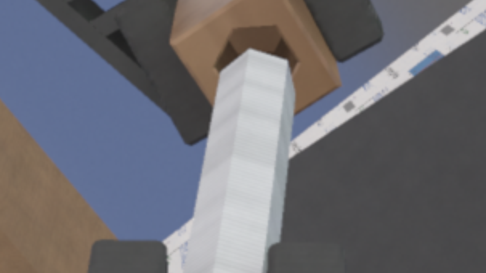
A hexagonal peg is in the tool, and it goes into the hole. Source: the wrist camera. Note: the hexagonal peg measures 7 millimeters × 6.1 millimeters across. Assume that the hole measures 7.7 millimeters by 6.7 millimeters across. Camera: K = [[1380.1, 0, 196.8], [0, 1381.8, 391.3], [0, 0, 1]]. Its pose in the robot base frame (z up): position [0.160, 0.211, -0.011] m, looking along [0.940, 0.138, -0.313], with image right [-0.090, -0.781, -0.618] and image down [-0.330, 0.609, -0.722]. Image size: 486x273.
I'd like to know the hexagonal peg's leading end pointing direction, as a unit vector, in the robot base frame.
[0.89, -0.40, 0.20]

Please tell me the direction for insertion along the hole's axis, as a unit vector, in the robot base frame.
[0.98, -0.18, 0.04]

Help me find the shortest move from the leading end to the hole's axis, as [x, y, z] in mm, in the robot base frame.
[0.0, 0.0, 0.1]

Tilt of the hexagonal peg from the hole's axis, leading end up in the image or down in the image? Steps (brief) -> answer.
Leading end at [258, 83]
20 mm back along its center line: [238, 216]
If it were straight, that would be at [261, 153]
The difference has a component of 66.2 px down in the image
At about 12.33 px/mm, that's 66.2 / 12.33 = 5.4 mm
Its tail end leans asin(5.4 / 20) = 16° that way, so its leading end points up in the image
Answer: Up

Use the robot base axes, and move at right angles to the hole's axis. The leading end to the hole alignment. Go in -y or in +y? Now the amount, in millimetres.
0.0 mm

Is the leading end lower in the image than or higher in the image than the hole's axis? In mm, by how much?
Lower, 0.1 mm

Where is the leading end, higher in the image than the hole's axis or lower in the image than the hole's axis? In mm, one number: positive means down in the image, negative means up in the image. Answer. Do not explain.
0.1

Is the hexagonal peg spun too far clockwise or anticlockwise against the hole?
clockwise

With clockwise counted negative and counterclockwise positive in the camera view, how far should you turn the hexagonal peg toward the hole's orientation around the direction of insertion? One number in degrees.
+21°
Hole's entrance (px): [256, 65]
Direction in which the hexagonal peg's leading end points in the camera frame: [0.11, -0.68, 0.72]
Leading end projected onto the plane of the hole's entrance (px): [257, 66]
